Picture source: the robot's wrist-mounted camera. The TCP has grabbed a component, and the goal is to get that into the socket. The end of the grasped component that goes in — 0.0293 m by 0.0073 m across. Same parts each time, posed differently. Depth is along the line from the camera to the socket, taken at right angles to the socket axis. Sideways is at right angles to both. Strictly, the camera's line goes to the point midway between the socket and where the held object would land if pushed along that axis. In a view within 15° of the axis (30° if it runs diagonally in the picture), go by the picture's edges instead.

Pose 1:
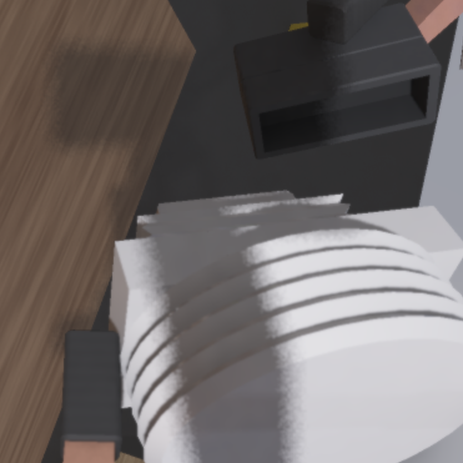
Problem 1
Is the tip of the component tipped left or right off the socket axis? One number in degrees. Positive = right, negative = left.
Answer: -11.6
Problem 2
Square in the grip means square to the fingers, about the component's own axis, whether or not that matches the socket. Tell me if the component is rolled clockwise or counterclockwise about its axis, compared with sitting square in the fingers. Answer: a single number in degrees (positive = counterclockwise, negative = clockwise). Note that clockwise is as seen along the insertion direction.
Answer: 0.2
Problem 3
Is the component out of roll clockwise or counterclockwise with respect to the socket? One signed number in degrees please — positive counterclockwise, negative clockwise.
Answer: -19.0
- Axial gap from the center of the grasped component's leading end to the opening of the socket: 14.0 mm

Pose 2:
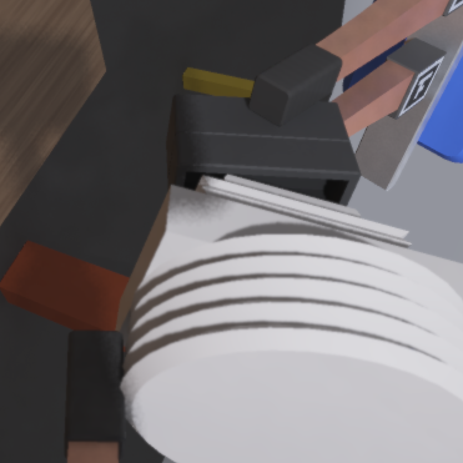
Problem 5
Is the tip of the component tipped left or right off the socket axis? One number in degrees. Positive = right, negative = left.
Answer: 5.6
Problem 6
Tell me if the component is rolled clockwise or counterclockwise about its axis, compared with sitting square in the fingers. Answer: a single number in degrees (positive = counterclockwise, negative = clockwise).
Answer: -10.7
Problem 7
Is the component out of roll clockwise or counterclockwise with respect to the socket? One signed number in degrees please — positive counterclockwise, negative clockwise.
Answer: -10.6
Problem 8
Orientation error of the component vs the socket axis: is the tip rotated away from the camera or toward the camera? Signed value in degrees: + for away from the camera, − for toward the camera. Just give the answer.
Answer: 2.5
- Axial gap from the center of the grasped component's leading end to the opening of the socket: 1.7 mm

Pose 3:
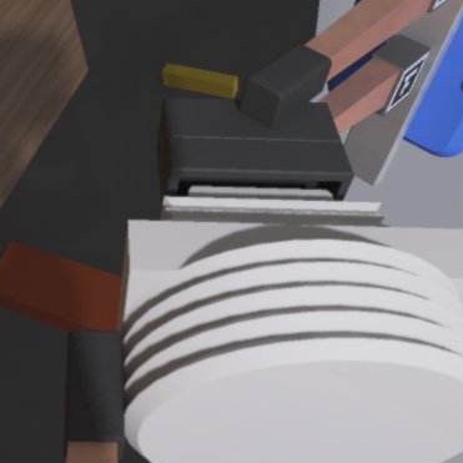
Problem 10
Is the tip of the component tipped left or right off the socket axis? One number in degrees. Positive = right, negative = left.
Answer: 0.0
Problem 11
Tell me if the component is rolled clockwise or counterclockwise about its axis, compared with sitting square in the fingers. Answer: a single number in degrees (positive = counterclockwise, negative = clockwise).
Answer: 0.0
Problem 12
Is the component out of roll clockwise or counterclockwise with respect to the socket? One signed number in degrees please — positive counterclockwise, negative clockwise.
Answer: 0.0
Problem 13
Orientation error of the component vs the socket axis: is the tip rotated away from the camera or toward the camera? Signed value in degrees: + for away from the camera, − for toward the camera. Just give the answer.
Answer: 0.0
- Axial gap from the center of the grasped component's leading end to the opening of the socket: 0.4 mm

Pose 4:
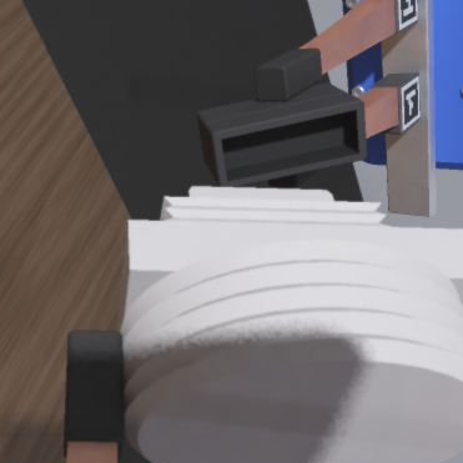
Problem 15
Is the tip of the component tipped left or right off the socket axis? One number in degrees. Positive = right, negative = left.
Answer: 1.2
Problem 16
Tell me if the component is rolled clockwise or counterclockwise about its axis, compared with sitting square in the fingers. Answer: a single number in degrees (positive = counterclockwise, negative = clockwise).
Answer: 0.0
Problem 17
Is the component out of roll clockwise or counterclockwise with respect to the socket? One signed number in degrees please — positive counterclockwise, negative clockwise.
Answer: -14.2
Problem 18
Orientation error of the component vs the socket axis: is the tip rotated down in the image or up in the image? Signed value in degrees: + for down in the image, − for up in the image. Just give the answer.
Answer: -25.3
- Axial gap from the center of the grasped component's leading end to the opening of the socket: 29.6 mm

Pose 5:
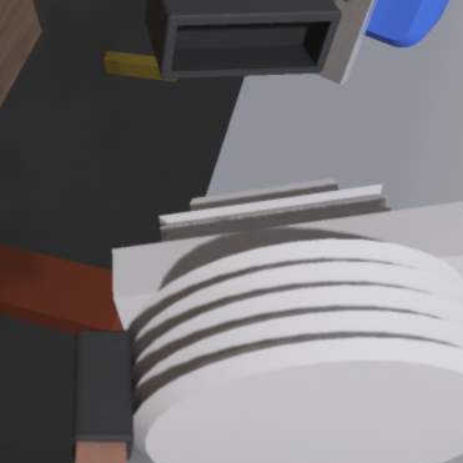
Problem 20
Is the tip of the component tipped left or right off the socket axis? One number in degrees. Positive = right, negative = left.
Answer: 5.5
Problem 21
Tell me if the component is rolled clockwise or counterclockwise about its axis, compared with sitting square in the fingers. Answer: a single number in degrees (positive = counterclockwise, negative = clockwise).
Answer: 14.4
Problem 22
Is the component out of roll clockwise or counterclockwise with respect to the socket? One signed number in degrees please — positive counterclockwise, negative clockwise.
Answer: 14.4
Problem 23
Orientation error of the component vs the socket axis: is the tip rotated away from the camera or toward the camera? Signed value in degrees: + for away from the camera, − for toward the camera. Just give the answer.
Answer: 3.0
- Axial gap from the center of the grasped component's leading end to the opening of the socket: 28.3 mm

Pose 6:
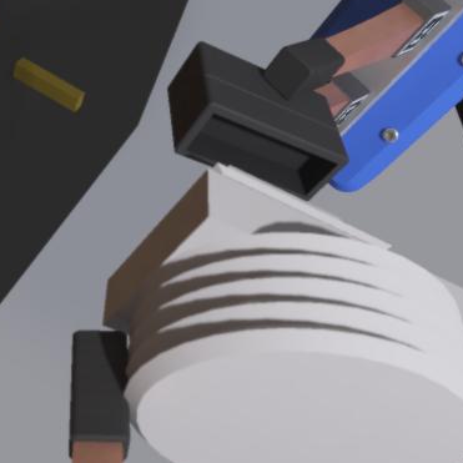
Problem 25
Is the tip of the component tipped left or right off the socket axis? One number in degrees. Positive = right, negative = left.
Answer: 5.0
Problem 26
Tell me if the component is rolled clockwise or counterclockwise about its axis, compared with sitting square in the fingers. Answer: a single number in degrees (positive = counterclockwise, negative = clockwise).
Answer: -24.8
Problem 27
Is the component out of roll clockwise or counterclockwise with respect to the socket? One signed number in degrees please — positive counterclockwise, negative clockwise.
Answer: -1.3
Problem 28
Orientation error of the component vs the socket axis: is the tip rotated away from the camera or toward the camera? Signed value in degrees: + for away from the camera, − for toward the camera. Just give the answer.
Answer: 2.5
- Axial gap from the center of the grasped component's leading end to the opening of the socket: 14.1 mm

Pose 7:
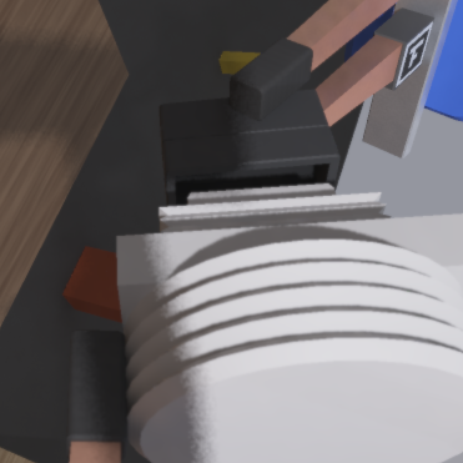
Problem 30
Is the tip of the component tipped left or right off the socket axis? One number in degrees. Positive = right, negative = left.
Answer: 0.0
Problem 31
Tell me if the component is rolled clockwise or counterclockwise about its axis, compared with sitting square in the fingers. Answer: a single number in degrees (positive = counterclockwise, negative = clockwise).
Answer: 8.0
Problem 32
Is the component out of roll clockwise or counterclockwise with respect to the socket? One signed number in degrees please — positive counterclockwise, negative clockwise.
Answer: -1.0
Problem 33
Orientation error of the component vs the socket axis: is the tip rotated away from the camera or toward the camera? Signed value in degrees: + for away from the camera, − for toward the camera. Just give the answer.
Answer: 0.0
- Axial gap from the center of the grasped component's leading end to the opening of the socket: 9.1 mm

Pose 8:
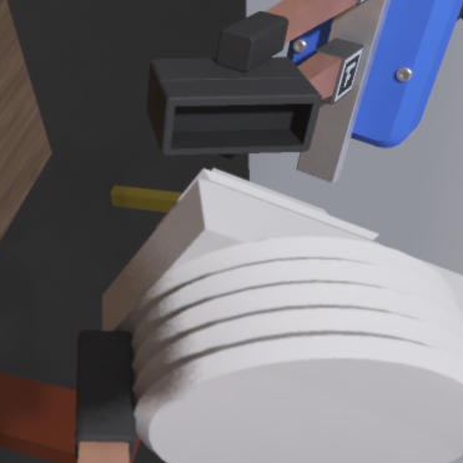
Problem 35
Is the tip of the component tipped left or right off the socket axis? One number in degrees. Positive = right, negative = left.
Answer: 11.0
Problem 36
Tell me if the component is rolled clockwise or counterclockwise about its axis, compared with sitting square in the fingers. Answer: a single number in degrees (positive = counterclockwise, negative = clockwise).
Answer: -23.4
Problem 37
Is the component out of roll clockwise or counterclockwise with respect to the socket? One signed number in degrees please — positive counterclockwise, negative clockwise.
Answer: -23.4
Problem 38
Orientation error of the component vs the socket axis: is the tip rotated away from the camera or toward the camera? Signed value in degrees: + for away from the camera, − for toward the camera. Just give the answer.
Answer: -6.8
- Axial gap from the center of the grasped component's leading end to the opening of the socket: 27.3 mm
